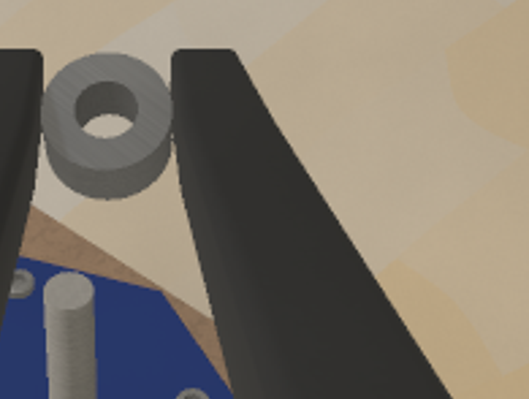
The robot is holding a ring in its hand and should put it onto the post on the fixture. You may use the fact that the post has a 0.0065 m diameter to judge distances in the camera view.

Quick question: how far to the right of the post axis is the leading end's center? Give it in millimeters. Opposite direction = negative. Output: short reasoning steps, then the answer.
Leading end at (109, 141), post at (68, 290)
Gap along the axis ≈ 24.4 mm
Pushed straight on, it lands at (112, 291)
Its miss has a component of 44.0 px right
Scale that way ≈ 7.69 px/mm
Offset = 44.0 / 7.69 = 5.7 mm
=> 5.7
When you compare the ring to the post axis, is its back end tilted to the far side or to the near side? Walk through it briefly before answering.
If it were straight, the ring would be seen about 51° from end-on
It's seen about 29° from end-on
Its back end leans 51 - 29 = 22° to the near side, so its leading end points to the far side
=> near side
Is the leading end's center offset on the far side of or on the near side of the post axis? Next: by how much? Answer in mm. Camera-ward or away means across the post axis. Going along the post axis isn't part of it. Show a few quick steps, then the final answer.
Leading end at (109, 141), post at (68, 290)
Gap along the axis ≈ 24.4 mm
Pushed straight on, it lands at (112, 291)
Its miss has a component of 2.5 px to the near side
Scale that way ≈ 5.83 px/mm
Offset = 2.5 / 5.83 = 0.4 mm
=> near side, 0.4 mm
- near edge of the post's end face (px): (68, 309)
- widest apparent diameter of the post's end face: 50 px
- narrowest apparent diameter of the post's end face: 38 px
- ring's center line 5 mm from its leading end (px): (107, 121)
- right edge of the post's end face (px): (93, 289)
